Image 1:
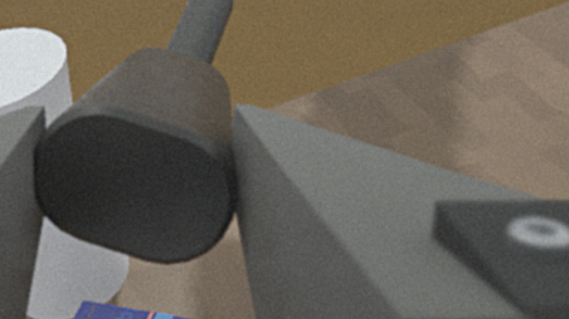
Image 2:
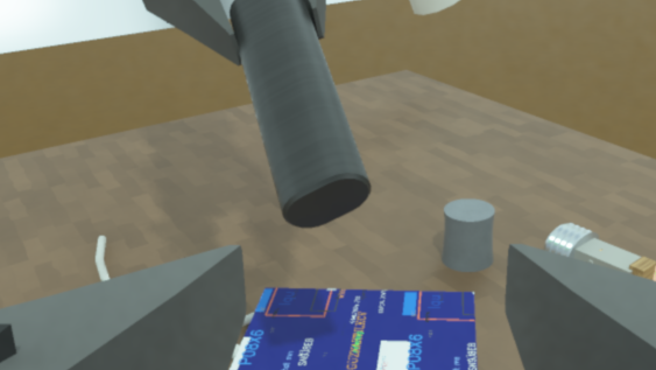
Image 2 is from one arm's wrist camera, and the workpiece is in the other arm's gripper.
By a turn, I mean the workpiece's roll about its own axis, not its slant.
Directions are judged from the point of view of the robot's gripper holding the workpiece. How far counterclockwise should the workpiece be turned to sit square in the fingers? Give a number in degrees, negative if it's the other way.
17.5

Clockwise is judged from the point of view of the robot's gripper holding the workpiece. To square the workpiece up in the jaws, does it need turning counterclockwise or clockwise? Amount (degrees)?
17.5° counterclockwise

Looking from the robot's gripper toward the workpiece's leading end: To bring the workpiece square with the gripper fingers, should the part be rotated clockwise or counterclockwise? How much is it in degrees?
17.5° counterclockwise
